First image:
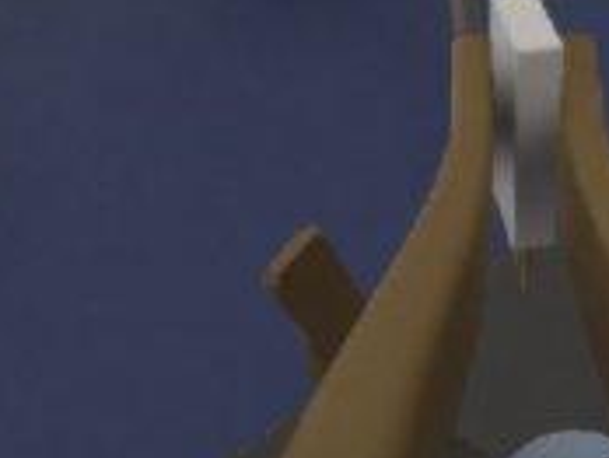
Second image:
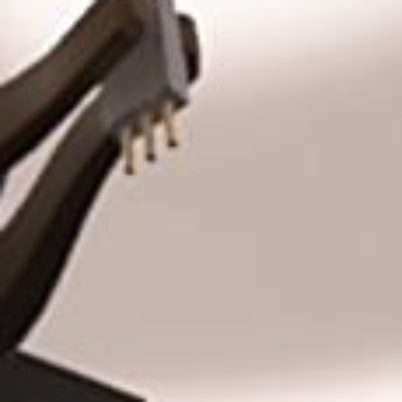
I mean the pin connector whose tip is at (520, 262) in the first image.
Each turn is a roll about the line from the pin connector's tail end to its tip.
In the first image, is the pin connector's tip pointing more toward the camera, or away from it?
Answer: Away

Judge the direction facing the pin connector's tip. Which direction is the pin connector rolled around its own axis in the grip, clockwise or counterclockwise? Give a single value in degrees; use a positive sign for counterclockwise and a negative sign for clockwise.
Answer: -12
